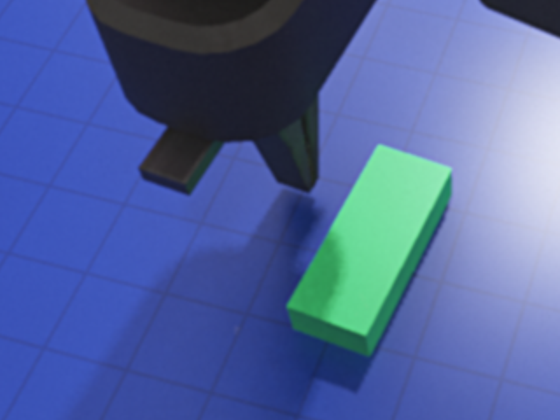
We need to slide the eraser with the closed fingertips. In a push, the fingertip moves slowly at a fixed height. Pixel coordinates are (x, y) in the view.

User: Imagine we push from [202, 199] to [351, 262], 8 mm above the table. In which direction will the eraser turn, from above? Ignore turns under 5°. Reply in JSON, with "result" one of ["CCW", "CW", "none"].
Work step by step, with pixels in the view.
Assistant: In the view, it goes mostly right.
The center of mass is at [374, 246].
The push's line passes below the center of mass.
Pushing right, below the center of mass, turns it counterclockwise.
Answer: {"result": "CCW"}
